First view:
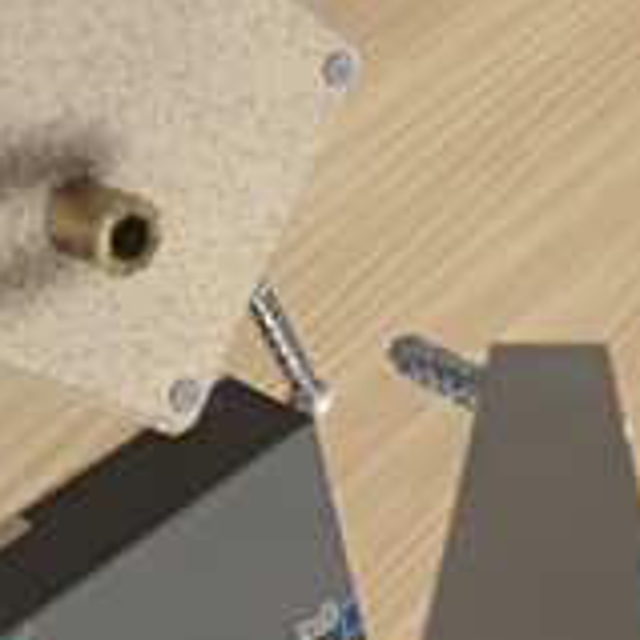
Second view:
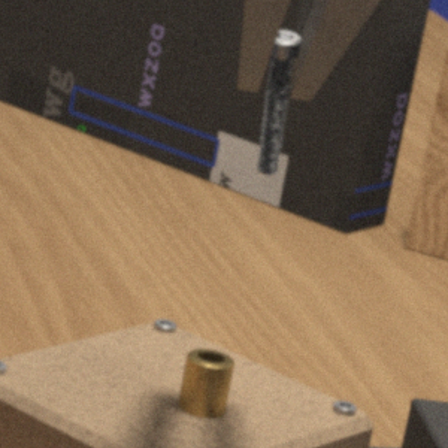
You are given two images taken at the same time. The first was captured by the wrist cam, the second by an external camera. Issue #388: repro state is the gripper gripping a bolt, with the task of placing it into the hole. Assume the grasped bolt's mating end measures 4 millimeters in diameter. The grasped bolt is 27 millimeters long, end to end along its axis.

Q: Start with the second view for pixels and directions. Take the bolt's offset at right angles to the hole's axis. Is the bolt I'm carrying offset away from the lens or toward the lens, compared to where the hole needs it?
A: It's offset away from the lens.
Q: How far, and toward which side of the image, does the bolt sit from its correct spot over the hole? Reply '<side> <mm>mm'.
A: right 3.7mm
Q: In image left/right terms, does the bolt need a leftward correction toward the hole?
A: Yes
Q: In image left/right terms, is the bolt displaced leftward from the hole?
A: No
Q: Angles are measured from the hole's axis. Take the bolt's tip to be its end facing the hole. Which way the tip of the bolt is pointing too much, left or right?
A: It points too much to the right.
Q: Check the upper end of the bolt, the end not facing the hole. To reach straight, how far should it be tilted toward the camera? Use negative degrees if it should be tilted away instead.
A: -10°
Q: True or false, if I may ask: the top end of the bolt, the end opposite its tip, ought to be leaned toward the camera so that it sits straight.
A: False
